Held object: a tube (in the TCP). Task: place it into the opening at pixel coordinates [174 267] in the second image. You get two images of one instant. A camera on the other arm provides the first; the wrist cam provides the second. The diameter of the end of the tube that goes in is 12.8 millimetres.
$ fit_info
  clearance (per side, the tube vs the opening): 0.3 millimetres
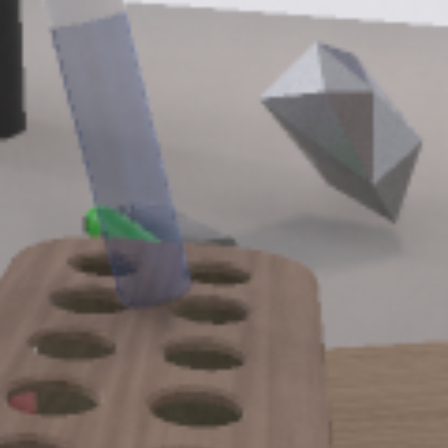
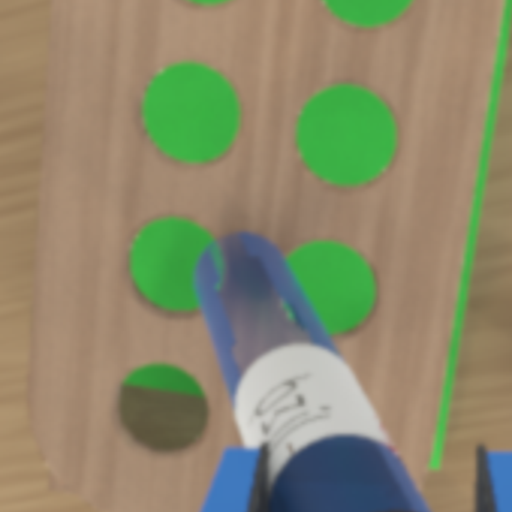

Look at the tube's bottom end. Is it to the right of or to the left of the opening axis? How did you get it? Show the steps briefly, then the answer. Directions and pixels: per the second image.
Tip at (240,276), opening at (174,267)
Gap along the axis ≈ 1.8 mm
Pushed straight in, it lands at (243,273)
Its miss has a component of 68.6 px right
Scale that way ≈ 7.23 px/mm
Offset = 68.6 / 7.23 = 9.5 mm
So: right

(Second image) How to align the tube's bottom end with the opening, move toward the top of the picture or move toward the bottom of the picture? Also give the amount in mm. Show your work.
Tip at (240,276), opening at (174,267)
Gap along the axis ≈ 1.8 mm
Pushed straight in, it lands at (243,273)
Its miss has a component of 4.7 px toward the bottom of the picture
Scale that way ≈ 7.18 px/mm
Offset = 4.7 / 7.18 = 0.7 mm
So: up, 0.7 mm

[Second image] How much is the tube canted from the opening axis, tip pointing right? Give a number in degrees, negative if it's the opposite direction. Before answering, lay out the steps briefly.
Tip at (240,276)
50 mm back along its center line: (297,404)
If it were straight, that would be at (153,390)
The difference has a component of 140.2 px right
At about 9.57 px/mm, that's 140.2 / 9.57 = 14.6 mm
Its rear end leans asin(14.6 / 50) = 17° that way, so its tip points left
So: -17

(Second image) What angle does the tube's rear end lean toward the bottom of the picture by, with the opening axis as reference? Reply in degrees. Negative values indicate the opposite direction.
2
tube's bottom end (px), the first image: (157,296)
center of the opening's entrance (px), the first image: (211,308)
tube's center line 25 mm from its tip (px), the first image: (123,159)
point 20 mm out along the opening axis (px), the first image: (219,199)
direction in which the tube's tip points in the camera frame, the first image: [0.21, 0.95, 0.22]
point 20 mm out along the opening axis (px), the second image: (138,303)
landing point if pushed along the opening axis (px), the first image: (156,305)
